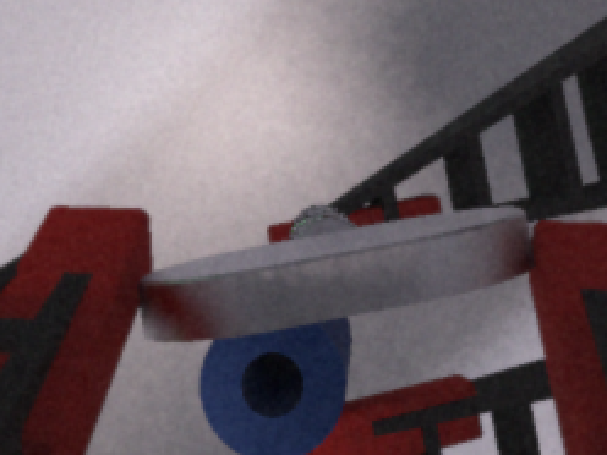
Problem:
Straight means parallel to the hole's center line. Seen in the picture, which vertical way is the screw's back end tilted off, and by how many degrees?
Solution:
Up, 2°
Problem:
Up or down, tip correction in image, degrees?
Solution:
Up 2°
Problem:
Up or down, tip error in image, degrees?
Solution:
Down 2°
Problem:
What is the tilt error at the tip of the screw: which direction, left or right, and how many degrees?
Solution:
Left, 5°
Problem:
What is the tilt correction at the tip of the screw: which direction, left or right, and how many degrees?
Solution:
Right, 5°
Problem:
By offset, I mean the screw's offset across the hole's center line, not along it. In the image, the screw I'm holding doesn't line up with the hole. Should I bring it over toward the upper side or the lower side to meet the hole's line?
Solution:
lower
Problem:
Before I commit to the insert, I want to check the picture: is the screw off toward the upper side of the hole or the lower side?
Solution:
It's off toward the upper side in the picture.
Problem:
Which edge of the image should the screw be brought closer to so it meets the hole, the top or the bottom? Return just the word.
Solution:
bottom
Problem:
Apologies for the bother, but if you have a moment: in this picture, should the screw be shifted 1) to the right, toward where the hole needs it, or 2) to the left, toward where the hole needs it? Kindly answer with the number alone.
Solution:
2
